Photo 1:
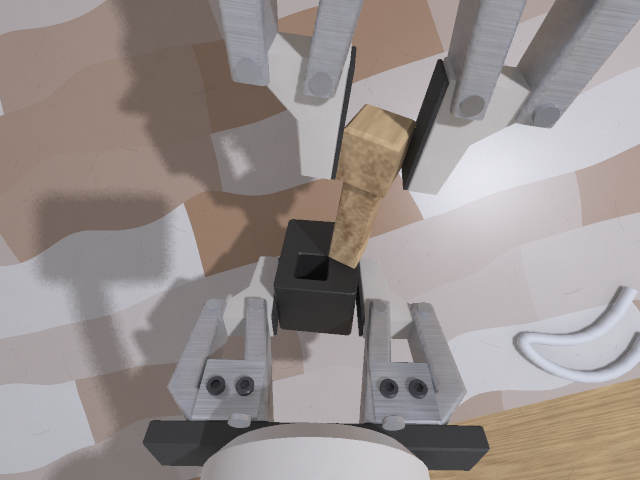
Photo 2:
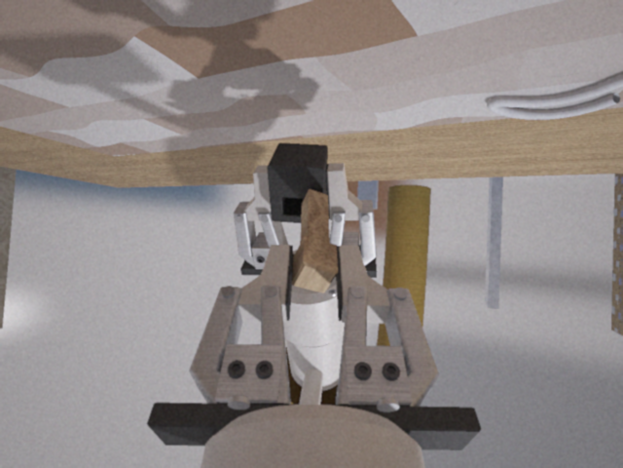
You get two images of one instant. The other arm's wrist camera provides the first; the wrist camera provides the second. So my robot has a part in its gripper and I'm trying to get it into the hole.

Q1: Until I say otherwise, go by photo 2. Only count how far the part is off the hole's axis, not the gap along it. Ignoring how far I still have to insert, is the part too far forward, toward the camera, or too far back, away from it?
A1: It's too far forward.
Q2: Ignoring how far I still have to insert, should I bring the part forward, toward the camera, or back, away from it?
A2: I should bring it back.
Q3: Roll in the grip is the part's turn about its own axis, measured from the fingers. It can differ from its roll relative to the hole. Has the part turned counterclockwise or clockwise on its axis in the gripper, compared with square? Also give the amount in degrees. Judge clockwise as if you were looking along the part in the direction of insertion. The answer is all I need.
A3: 21° clockwise
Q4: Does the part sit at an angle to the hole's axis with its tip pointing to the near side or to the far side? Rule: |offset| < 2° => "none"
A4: Near side
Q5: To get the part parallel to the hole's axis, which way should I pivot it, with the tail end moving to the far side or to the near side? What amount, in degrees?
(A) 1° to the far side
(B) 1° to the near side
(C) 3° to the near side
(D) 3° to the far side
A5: C
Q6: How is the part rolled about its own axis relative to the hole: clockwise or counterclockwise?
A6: Clockwise
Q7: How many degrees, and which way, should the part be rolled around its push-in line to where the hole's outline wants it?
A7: 21° counterclockwise.
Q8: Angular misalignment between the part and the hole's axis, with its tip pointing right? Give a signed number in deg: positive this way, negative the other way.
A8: -7
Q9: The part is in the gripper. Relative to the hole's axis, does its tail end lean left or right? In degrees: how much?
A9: 7° right
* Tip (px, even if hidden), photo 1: x=347, y=253
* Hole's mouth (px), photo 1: x=312, y=266
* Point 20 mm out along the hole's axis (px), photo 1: x=311, y=224
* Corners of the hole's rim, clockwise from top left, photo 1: x=298, y=253, x=329, y=255, x=326, y=280, x=294, y=277
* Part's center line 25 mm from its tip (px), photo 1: x=360, y=203
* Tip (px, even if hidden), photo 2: x=314, y=199
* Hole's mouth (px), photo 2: x=292, y=207
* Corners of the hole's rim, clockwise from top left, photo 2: x=281, y=197, x=303, y=198, x=303, y=216, x=282, y=215
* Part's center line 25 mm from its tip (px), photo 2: x=314, y=232
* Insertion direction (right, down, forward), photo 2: [0.12, -0.61, 0.79]
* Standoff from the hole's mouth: 1 mm
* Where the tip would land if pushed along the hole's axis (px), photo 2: x=315, y=198
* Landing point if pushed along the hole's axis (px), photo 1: x=346, y=255
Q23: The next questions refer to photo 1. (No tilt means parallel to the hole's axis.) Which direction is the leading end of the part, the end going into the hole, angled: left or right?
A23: left
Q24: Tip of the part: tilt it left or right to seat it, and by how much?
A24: Right by 6°
